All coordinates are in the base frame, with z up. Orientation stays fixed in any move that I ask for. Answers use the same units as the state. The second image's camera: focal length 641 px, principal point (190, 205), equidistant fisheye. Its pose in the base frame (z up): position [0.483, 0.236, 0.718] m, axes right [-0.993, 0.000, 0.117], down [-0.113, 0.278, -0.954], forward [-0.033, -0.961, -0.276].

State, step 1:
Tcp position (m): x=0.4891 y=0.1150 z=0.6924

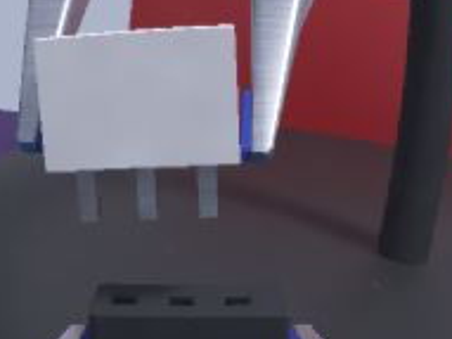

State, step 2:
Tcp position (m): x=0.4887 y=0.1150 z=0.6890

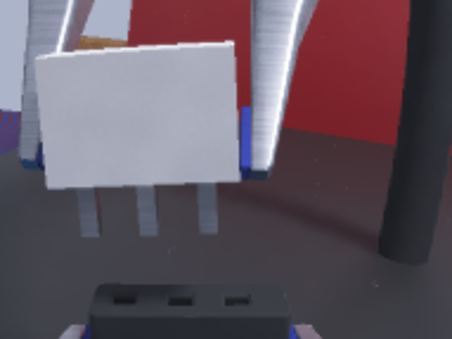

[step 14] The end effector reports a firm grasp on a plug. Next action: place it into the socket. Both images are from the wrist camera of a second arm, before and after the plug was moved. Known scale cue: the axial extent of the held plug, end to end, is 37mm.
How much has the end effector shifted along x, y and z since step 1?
x=-0.0004 y=0.0000 z=-0.0034
